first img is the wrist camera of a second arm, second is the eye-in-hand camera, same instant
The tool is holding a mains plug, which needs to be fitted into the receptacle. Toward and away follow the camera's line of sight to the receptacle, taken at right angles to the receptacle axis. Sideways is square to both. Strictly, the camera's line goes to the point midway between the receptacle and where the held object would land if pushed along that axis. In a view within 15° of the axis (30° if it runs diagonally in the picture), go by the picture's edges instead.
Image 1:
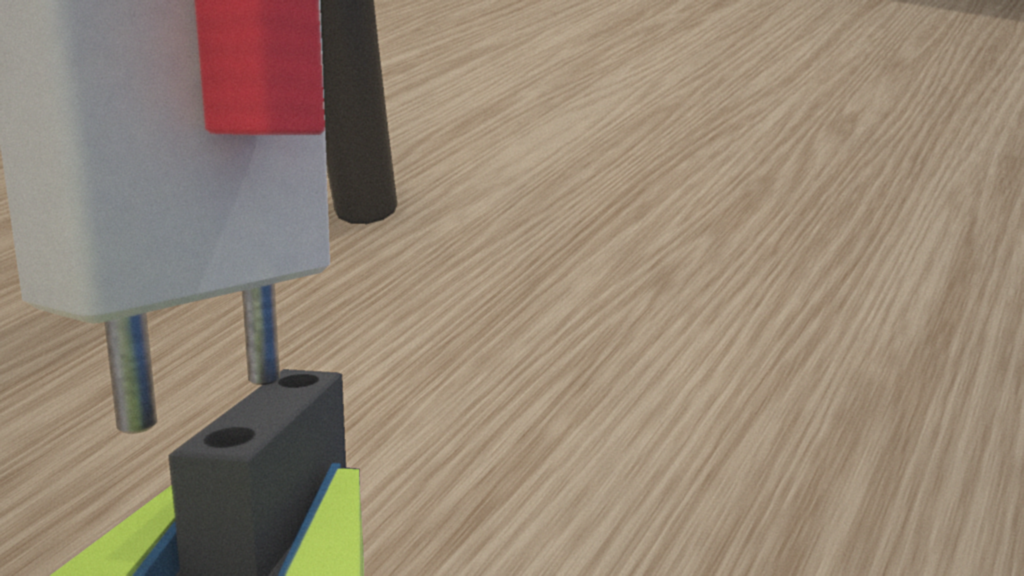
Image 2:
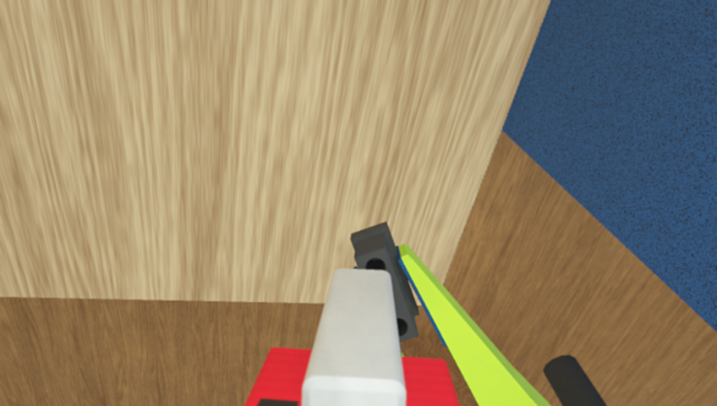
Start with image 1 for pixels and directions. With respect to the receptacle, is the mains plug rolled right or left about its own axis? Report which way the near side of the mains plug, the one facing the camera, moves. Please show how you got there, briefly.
Across its tip, its midline runs from (120, 434) to (275, 376)
Matched to the receptacle, that would run from (150, 440) to (250, 372)
So it's rolled about 23° left
Final answer: Left
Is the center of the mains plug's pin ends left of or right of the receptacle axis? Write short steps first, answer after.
Tip at (206, 402), receptacle at (267, 406)
Gap along the axis ≈ 0.2 mm
Pushed straight in, it lands at (206, 403)
Its miss has a component of 60.7 px left
Scale that way ≈ 8.21 px/mm
Offset = 60.7 / 8.21 = 7.4 mm
Final answer: Left
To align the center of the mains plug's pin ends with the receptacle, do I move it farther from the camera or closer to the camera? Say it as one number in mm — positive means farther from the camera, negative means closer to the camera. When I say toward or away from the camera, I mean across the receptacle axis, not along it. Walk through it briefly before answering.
Image 1: tip at (206, 402), receptacle at (267, 406)
Image 2: tip at (360, 309), receptacle at (386, 297)
Let g be the gap along the axis, d the offset away from image 1's camera, and s the offset to the right in image 1
s ≈ -7.4 mm
In image 1 it looks 1.4 mm out along the axis: 0.93 g + 0.37 d + 0.01 s = 1.4
In image 2 it looks 2.6 mm out along the axis: 0.39 g - 0.65 d - 0.66 s = 2.6
Solving: g = 0.2 mm, d = 3.6 mm
Final answer: -3.6
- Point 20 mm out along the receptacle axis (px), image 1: (257, 256)
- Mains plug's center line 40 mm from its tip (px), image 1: (180, 87)
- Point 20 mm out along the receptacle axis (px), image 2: (389, 331)
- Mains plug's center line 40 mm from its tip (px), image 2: (355, 395)
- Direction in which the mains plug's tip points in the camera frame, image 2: [0.03, -0.17, 0.98]
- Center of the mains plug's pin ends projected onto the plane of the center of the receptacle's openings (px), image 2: (360, 308)
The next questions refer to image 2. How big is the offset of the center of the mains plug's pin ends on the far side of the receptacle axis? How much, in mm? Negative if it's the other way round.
3.3
